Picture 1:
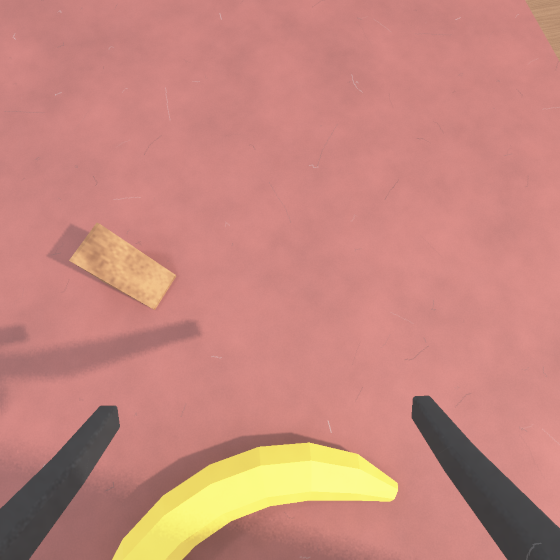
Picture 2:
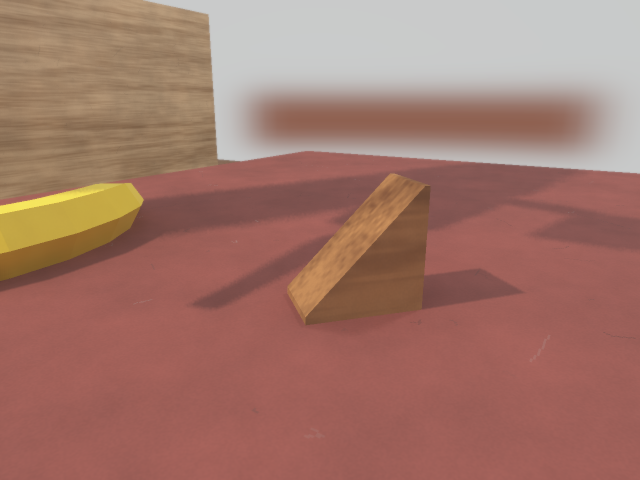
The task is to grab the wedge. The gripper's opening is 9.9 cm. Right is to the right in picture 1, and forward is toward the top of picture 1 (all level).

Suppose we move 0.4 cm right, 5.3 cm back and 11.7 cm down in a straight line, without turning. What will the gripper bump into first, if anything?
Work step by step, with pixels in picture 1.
Path of the gripper's tip: (266, 412) to (277, 496)
Height above the table: 12.2 cm to 0.5 cm
After 10.6 cm, a finger hits the banana at (184, 497).
Answer: The banana
